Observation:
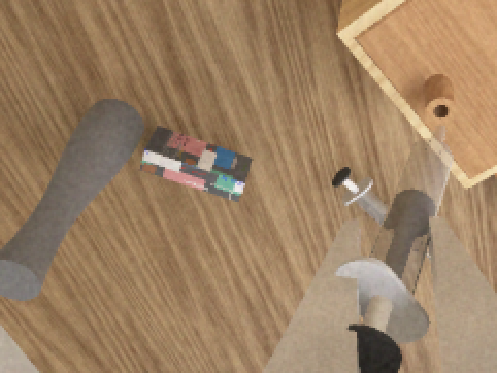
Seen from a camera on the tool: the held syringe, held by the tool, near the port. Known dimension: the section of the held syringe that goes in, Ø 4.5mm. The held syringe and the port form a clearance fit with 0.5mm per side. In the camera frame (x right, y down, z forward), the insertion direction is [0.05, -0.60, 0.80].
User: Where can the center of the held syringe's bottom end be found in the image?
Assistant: (440, 129)
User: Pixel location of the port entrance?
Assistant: (441, 111)
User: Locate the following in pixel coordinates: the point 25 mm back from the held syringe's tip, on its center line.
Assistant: (425, 173)
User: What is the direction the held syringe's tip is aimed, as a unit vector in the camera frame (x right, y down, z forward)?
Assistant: [0.28, -0.56, 0.78]
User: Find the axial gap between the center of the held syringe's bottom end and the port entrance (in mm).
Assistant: 26
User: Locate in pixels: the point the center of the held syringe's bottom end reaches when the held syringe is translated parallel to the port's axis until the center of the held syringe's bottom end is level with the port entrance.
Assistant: (436, 90)
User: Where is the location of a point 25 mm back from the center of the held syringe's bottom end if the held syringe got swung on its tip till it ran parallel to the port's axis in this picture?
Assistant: (446, 176)
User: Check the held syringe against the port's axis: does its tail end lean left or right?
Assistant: Left
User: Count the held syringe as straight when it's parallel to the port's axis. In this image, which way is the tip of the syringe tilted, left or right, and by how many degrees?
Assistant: Right, 13 degrees
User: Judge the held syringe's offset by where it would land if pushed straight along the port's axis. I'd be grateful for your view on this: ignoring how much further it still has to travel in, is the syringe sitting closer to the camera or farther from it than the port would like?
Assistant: closer
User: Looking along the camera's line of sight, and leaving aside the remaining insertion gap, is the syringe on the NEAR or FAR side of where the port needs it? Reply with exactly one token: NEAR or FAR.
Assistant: NEAR
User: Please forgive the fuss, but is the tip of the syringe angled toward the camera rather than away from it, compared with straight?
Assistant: No
